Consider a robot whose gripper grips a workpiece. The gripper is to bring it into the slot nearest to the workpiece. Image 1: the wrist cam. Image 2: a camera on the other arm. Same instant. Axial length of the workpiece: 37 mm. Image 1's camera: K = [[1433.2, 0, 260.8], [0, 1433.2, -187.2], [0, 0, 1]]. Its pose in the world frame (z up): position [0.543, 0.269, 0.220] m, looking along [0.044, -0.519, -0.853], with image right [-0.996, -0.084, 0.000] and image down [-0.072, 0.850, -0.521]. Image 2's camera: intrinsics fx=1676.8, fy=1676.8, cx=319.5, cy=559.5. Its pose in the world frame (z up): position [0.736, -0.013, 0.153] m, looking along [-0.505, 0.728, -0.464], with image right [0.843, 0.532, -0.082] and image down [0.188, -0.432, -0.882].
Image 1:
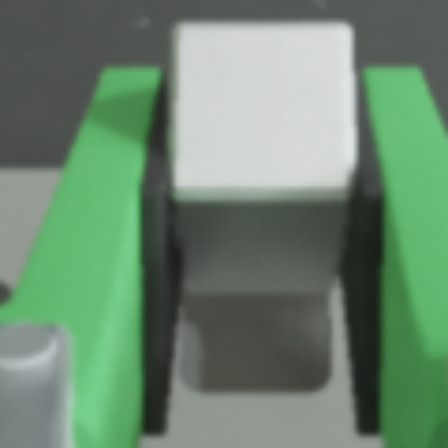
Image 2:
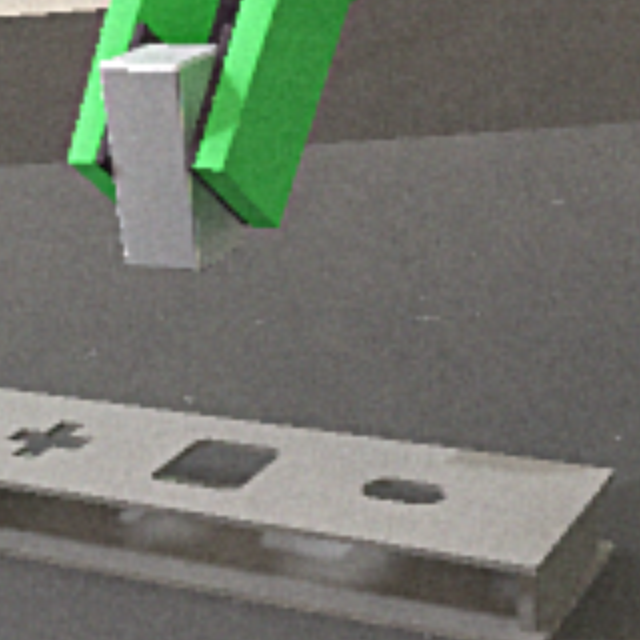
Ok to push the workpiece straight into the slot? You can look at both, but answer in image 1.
Yes. It's lined up and straight, so slide it straight in.
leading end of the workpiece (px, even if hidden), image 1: [261, 218]
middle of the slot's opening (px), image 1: [255, 313]
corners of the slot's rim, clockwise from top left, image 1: [182, 237], [329, 237], [333, 393], [178, 393]
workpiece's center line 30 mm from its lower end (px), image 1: [261, 129]
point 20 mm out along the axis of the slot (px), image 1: [255, 277]
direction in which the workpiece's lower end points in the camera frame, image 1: [0.00, 0.52, 0.85]
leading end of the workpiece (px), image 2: [185, 256]
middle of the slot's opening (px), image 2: [217, 463]
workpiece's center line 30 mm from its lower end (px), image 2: [166, 93]
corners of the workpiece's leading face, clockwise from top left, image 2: [130, 266], [173, 242], [240, 247], [199, 272]
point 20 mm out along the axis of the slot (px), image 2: [205, 369]
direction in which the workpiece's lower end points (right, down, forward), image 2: [0.08, 0.88, 0.46]
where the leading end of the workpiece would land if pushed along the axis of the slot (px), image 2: [211, 465]
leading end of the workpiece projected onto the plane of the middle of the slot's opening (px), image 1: [261, 305]

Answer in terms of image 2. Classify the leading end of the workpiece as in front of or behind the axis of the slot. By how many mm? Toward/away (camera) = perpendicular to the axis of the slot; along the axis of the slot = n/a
0 mm
